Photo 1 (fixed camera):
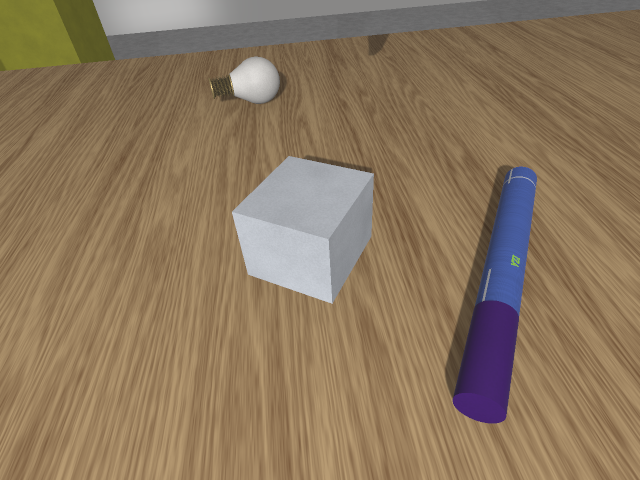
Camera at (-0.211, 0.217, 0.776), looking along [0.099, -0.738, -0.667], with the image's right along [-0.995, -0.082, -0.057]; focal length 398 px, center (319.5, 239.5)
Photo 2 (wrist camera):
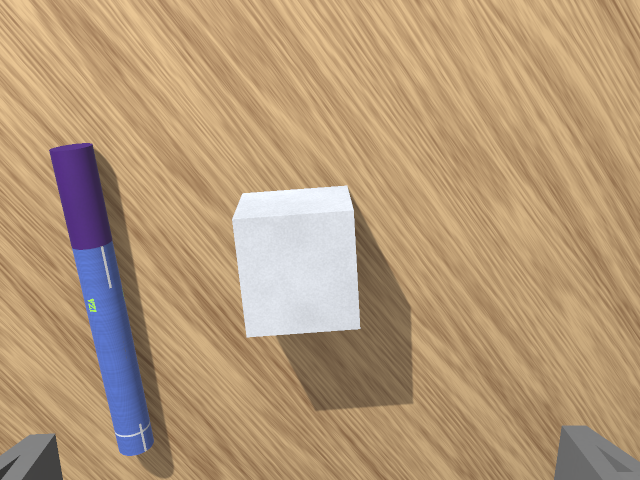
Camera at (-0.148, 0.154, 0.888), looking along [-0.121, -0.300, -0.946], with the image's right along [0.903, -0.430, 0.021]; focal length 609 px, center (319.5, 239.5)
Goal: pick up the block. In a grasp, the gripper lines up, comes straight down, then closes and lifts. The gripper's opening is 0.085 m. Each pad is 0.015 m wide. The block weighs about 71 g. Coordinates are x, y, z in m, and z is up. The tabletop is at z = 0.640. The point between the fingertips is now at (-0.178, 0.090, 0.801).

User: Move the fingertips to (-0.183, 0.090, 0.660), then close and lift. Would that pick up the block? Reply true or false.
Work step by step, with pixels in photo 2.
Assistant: Open fingertips: (186, 230) and (403, 227)
Their height above the table: 0.020 m
Way in: clear.
The fingers overlap it by 0.017 m from their tips.
Width at the pads: 0.044 m
Once gripped, the pads press on it head-on.
Weight: about 71 g
Center of mass: (298, 258), 0.013 m horizontally from the middle of where it's gripped
The pads can hold that.
Answer: true

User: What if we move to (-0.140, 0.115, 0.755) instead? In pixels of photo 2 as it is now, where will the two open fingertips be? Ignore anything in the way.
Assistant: (221, 184) and (599, 181)

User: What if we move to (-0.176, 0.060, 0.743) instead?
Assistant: (208, 404) and (513, 399)

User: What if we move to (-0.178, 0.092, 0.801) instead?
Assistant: (55, 463) and (552, 454)

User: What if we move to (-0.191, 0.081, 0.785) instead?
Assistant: (61, 472) and (475, 465)
